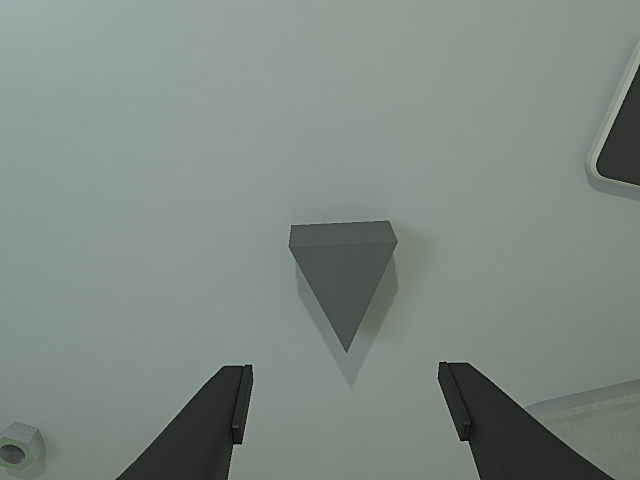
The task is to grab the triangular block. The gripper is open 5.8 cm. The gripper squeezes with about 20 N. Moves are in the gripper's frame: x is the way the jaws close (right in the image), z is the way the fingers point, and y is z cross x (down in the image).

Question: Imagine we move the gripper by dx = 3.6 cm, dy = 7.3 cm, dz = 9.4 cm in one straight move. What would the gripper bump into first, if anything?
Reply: Nothing

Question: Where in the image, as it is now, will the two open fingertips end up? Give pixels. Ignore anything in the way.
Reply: (347, 374) and (453, 373)

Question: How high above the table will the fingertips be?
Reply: 3.5 cm

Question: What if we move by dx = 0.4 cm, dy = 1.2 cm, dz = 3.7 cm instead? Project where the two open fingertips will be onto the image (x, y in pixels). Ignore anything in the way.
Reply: (276, 338) and (424, 336)

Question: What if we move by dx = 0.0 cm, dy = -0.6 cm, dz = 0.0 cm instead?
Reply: (251, 355) and (439, 352)

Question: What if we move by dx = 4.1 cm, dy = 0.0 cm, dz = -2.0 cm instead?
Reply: (392, 415) and (602, 412)

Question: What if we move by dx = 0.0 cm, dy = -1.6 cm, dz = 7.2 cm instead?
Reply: (270, 239) and (402, 237)
